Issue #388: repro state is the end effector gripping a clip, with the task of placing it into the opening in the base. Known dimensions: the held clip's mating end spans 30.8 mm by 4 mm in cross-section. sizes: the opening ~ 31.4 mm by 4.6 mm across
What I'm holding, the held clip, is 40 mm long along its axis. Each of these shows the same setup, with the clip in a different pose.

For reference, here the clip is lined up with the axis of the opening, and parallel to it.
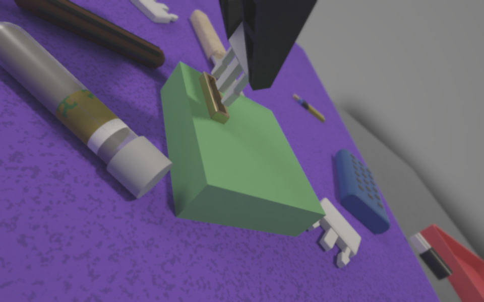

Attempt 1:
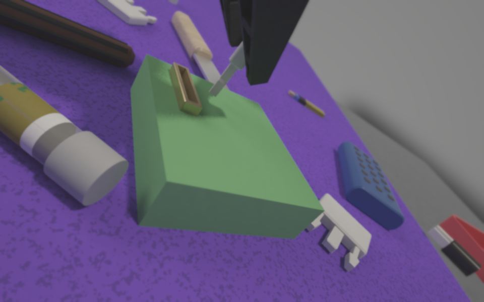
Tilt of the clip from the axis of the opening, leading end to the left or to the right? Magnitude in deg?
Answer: left, 5°

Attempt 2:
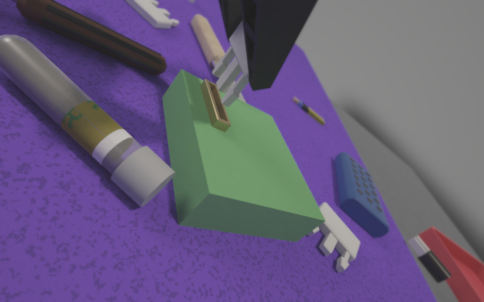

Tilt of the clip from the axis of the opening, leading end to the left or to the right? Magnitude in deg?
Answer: right, 1°

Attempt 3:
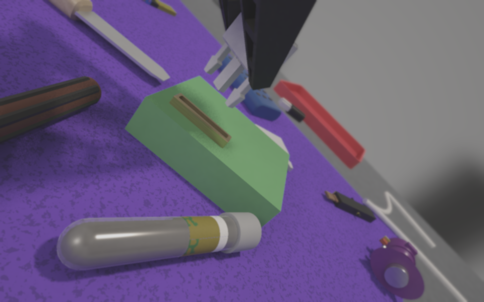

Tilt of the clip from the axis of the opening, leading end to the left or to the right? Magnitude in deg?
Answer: left, 2°

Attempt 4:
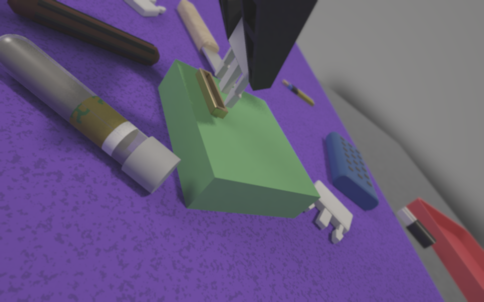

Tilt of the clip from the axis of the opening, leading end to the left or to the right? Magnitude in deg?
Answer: right, 4°

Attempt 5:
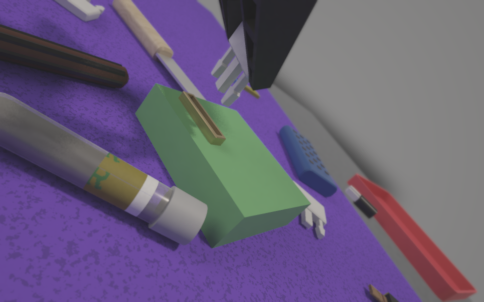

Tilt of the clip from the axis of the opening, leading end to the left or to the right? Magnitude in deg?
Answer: 0°
